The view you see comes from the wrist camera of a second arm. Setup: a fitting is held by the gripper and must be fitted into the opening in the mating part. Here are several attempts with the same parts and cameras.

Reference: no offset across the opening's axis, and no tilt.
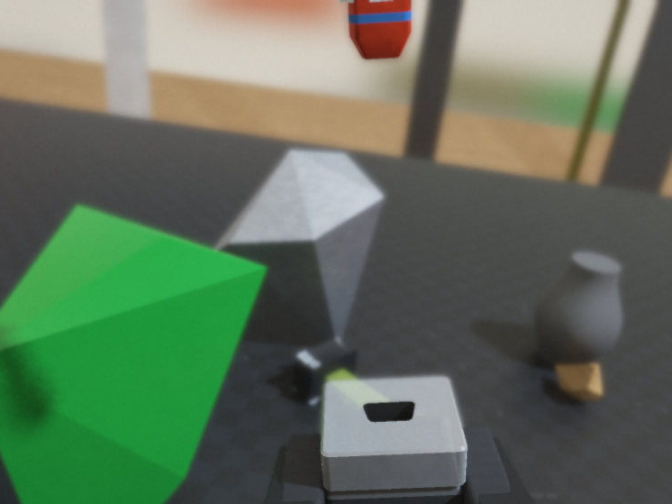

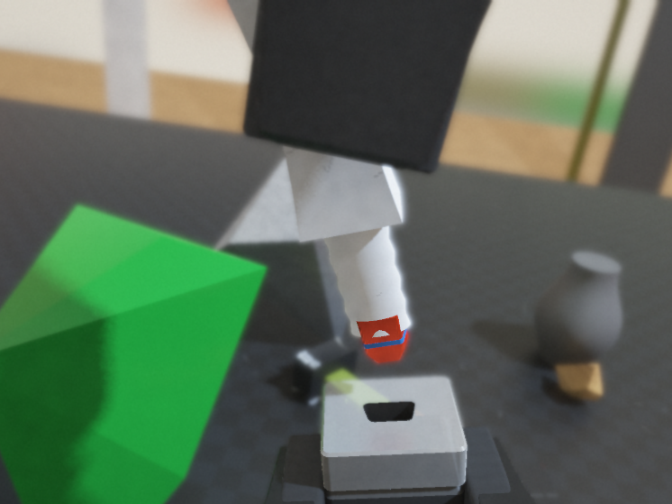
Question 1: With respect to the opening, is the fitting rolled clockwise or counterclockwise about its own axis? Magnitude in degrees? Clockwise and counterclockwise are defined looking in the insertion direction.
Clockwise, 3°

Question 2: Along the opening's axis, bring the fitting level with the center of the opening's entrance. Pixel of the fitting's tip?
[389, 395]

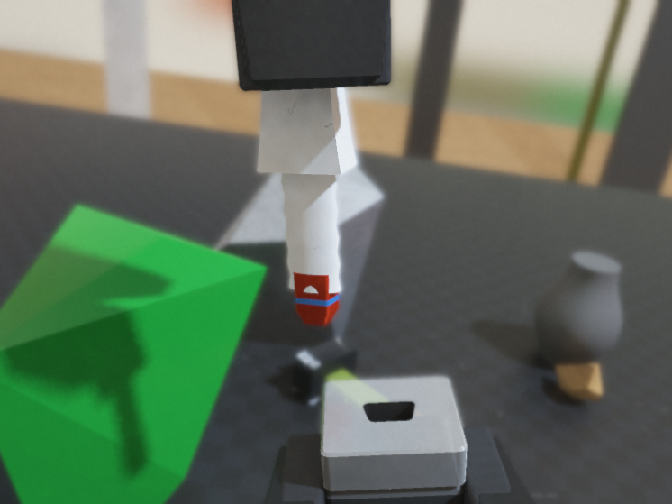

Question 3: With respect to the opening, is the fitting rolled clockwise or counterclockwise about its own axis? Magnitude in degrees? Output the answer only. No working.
Clockwise, 17°

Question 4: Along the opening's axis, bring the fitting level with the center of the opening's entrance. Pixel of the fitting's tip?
[320, 365]

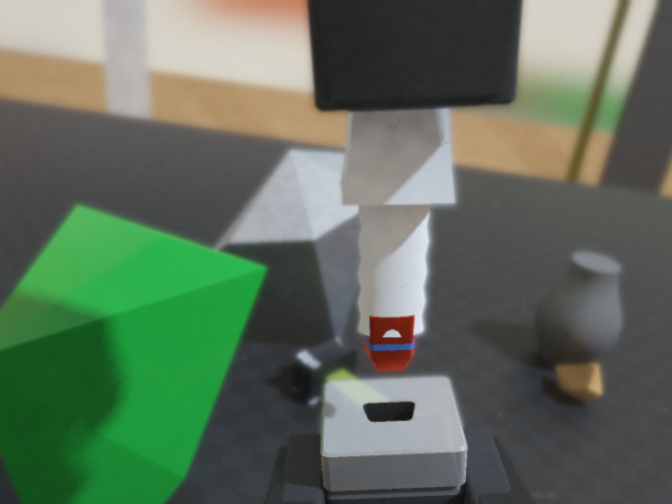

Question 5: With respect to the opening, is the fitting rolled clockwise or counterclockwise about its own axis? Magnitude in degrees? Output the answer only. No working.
Counterclockwise, 1°

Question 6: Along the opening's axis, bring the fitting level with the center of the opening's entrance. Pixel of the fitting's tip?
[390, 424]

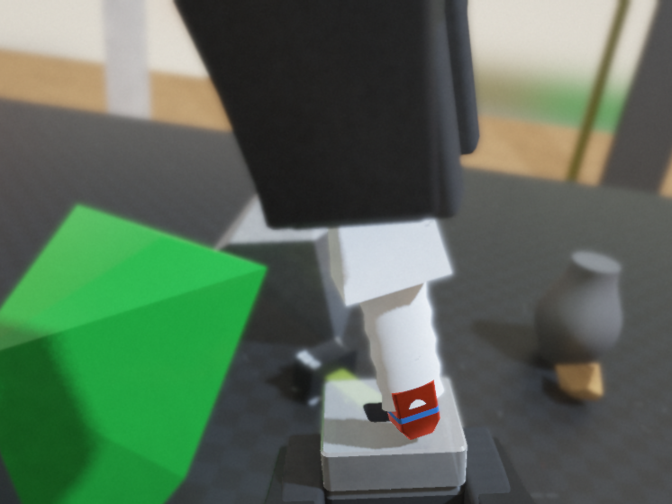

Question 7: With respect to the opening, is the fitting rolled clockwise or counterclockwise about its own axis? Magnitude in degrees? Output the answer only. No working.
Counterclockwise, 13°

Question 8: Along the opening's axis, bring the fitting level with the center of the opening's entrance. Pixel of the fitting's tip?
[419, 441]

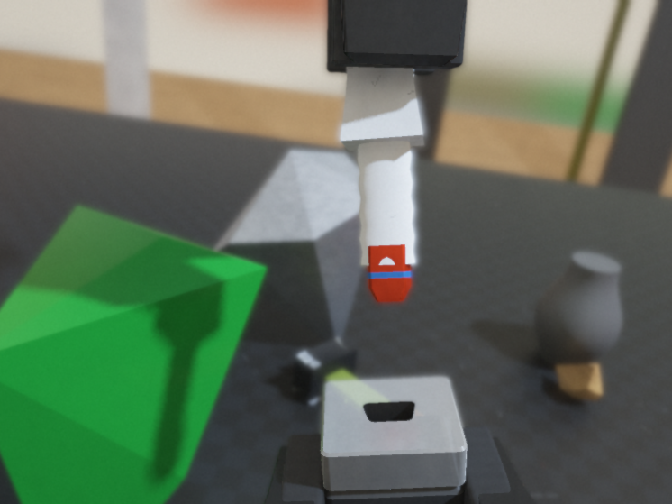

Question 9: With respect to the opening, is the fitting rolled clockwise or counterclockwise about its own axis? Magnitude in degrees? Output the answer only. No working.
Clockwise, 8°

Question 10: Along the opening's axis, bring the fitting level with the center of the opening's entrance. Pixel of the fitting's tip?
[390, 366]

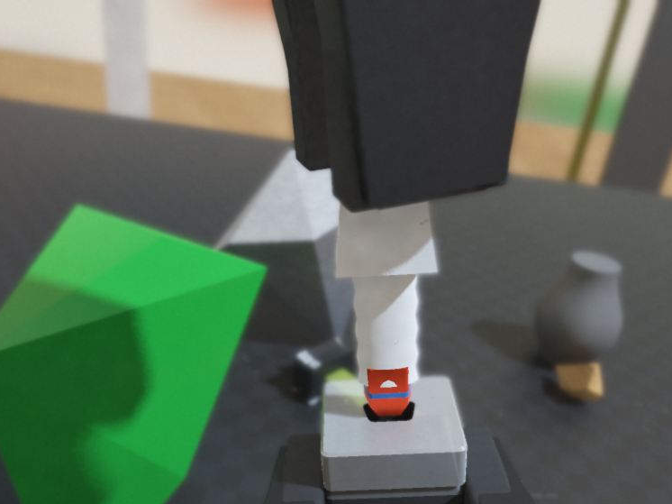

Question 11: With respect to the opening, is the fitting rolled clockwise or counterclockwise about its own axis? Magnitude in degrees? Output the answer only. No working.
0°

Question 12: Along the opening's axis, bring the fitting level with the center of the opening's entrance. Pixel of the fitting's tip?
[388, 411]

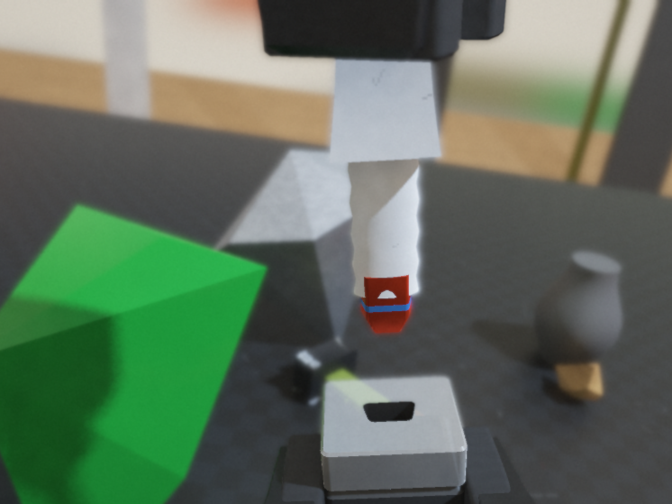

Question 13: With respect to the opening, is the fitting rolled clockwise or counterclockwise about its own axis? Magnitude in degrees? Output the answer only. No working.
0°

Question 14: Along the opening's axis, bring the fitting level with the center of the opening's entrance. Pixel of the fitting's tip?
[389, 412]
